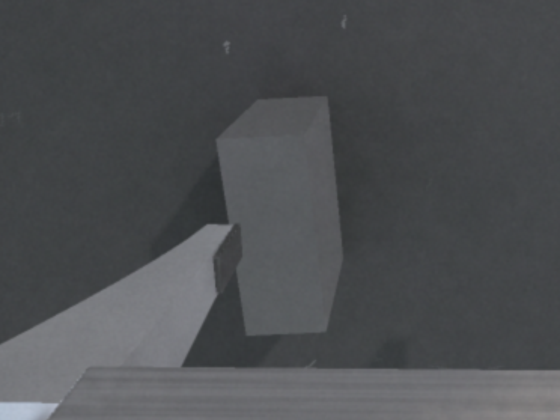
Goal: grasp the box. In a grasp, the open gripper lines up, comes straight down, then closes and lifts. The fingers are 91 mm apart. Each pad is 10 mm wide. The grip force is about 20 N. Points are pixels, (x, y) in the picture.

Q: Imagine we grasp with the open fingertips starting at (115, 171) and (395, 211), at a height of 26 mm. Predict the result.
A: It's held firmly, and lifts cleanly.
